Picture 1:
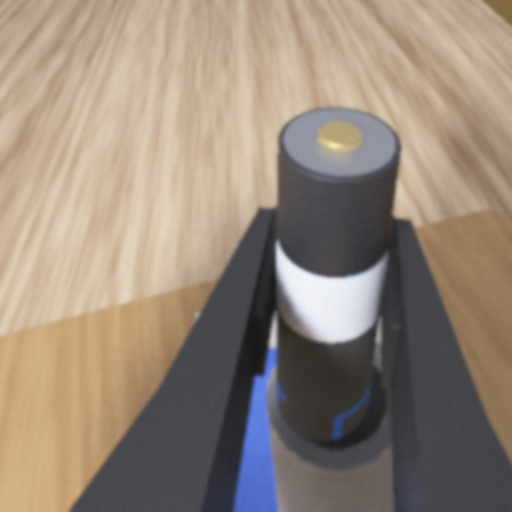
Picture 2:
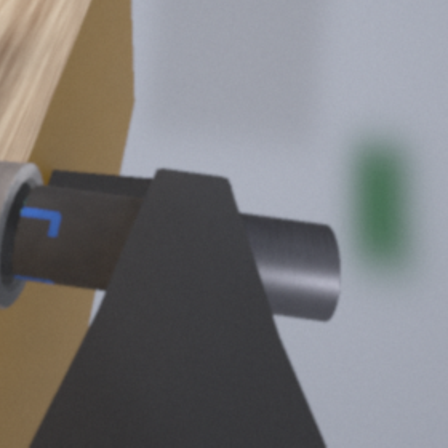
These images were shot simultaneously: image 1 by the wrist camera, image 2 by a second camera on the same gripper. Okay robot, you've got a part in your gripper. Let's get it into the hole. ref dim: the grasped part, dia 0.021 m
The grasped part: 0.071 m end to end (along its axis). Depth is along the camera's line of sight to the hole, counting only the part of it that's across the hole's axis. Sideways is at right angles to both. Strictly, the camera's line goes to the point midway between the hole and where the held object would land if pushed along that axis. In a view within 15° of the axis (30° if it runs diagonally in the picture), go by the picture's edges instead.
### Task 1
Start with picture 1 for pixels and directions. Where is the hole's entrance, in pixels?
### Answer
[337, 391]

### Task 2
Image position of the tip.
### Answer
[322, 392]

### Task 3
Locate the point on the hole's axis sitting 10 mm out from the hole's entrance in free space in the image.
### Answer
[336, 363]

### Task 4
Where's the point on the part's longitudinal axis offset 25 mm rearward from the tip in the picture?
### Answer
[327, 318]

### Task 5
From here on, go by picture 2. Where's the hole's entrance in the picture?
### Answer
[22, 232]

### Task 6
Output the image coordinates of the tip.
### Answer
[27, 230]

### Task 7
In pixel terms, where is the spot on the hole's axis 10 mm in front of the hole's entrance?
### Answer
[63, 236]

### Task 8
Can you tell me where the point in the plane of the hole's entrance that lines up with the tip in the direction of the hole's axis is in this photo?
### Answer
[17, 229]

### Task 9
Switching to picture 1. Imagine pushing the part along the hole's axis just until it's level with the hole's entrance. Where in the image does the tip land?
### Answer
[322, 398]

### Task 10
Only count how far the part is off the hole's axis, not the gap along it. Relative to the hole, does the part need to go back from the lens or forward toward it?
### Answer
Back from the lens, 2 mm.

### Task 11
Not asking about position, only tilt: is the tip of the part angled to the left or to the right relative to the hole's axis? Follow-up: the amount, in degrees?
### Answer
4° left

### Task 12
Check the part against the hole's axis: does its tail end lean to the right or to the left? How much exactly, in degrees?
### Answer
4° right

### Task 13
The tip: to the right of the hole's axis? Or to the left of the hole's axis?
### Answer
left

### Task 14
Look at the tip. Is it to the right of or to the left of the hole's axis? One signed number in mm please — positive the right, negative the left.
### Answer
-3

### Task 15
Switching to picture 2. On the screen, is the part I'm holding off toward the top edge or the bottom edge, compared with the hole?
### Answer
top

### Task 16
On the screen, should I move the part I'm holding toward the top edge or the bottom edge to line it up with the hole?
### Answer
bottom

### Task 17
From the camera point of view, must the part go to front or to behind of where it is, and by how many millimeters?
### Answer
To behind, 4 mm

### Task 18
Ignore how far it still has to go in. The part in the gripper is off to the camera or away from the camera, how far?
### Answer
To the camera, 4 mm.
